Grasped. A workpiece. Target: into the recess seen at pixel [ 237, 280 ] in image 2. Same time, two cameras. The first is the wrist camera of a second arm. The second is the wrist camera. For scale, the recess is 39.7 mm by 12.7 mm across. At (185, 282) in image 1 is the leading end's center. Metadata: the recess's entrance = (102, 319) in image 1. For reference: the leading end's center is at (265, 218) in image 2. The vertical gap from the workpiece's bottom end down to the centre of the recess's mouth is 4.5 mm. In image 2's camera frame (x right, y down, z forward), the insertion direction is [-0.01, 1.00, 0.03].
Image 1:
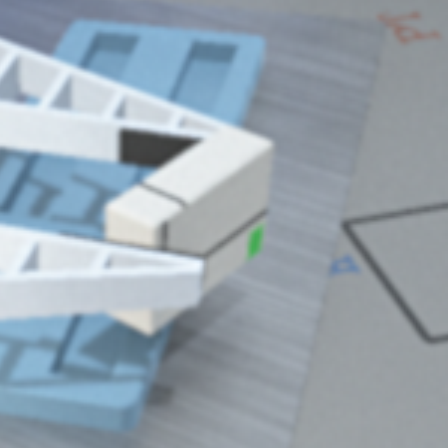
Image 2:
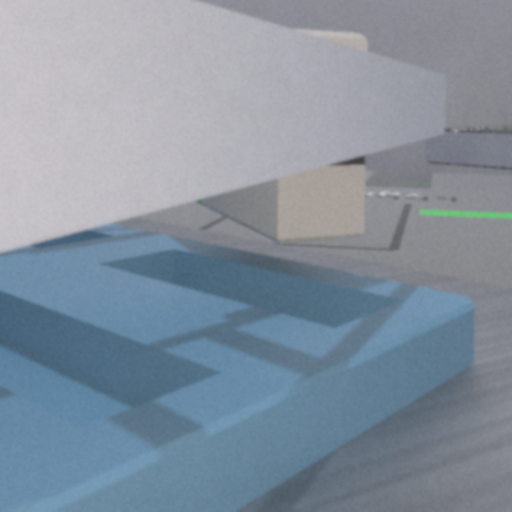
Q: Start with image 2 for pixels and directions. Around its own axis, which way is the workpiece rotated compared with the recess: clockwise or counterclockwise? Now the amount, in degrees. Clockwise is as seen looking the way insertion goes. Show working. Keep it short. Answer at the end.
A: Across its leading end, its midline runs from (232, 220) to (297, 216)
Matched to the recess, that would run from (240, 222) to (288, 214)
So it's rolled about 26° clockwise
Answer: Clockwise, 26°
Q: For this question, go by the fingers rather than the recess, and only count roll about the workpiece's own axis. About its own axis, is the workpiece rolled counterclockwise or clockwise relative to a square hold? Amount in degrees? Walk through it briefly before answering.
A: Across its leading end, its midline runs from (232, 220) to (297, 216)
Square in the fingers, that would run from (239, 222) to (290, 214)
So it's rolled about 23° clockwise
Answer: Clockwise, 23°
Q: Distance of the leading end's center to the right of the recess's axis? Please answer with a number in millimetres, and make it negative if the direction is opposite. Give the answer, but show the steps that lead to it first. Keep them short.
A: Leading end at (265, 218), recess at (237, 280)
Gap along the axis ≈ 4.5 mm
Pushed straight in, it lands at (265, 248)
Its miss has a component of 26.9 px right
Scale that way ≈ 7.46 px/mm
Offset = 26.9 / 7.46 = 3.6 mm
Answer: 3.6
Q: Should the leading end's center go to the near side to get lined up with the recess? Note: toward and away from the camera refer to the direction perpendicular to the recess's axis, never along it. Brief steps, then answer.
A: Image 2: leading end at (265, 218), recess at (237, 280)
Image 1: leading end at (185, 282), recess at (102, 319)
Let g be the gap along the axis, d the offset away from image 2's camera, and s the offset to the right in image 2
s ≈ 3.6 mm
In image 2 it looks 8.9 mm out along the axis: 0.97 g + 0.25 d - 0.01 s = 8.9
In image 1 it looks 17.5 mm across the axis (right is positive): 0.86 d + 0.5 s = 17.5
Solving: g = 4.5 mm, d = 18.3 mm
Answer: Yes
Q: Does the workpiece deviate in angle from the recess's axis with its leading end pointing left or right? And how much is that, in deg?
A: 0°
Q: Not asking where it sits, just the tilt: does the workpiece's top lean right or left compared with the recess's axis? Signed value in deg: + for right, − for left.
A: 0
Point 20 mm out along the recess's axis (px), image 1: (101, 236)
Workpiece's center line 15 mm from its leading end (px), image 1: (189, 220)
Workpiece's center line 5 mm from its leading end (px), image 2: (266, 184)
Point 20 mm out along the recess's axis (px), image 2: (239, 115)
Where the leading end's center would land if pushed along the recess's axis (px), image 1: (184, 300)
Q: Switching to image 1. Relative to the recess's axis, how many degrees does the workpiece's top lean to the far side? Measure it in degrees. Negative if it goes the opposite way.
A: 0
